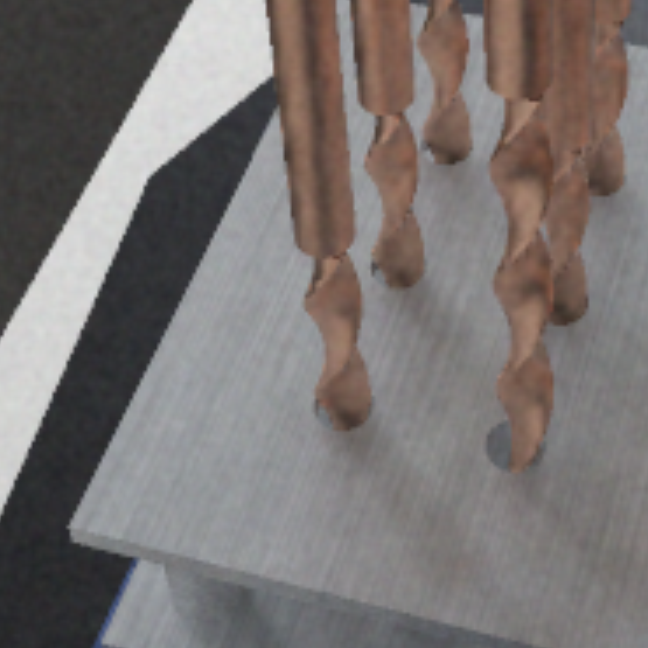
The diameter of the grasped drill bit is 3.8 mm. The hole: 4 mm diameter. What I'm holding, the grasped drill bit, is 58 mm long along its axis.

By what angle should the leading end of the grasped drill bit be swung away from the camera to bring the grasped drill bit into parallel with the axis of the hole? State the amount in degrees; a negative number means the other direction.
+5
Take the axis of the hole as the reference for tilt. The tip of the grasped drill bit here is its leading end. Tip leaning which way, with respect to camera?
Toward the camera.
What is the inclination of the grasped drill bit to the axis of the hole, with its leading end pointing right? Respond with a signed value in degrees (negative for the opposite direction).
0
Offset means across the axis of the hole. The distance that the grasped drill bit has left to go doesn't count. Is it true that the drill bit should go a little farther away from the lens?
Yes
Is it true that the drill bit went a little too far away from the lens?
No
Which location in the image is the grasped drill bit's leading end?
(525, 451)
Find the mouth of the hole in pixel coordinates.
(515, 445)
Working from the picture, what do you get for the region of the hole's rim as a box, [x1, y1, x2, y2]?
[485, 419, 545, 472]
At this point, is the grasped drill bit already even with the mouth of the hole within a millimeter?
Yes
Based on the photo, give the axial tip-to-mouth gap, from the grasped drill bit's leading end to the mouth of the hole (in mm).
0.3
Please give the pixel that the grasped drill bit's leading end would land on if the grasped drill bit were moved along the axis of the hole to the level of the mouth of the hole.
(525, 454)
